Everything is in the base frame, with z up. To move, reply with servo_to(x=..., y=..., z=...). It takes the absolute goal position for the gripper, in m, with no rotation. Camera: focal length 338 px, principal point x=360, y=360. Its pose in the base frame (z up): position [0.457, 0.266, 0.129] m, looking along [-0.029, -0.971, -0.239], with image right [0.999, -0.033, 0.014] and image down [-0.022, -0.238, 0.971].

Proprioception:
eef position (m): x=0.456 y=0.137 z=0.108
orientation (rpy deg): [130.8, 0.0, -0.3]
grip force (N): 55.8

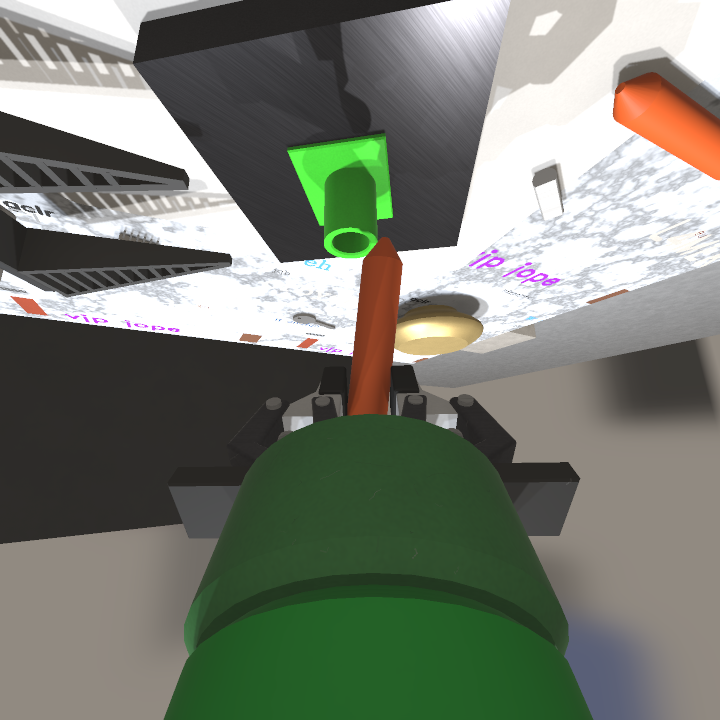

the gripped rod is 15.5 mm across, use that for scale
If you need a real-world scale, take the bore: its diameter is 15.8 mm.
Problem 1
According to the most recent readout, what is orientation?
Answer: [130.8, 0.0, -0.3]

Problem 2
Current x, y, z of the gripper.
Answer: x=0.456 y=0.137 z=0.108
